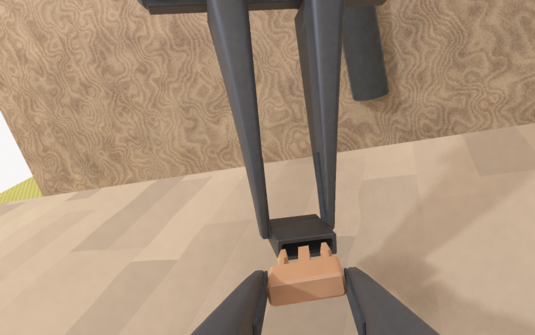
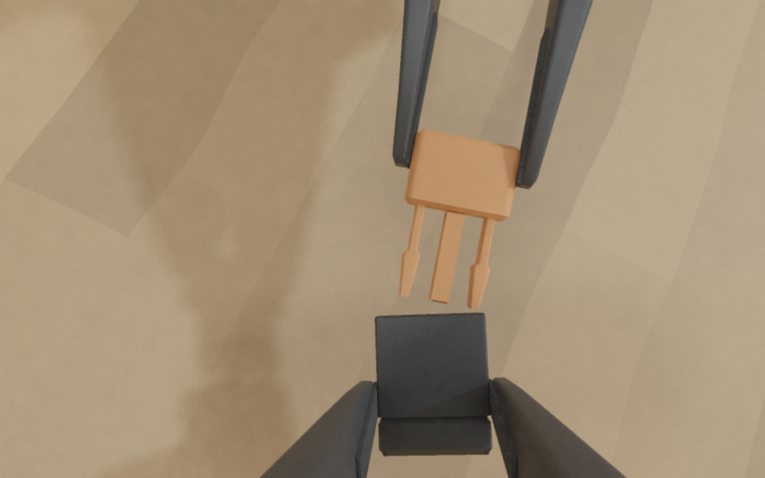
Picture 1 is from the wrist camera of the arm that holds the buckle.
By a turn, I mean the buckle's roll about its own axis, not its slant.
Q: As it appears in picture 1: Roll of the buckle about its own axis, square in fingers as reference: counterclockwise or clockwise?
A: counterclockwise
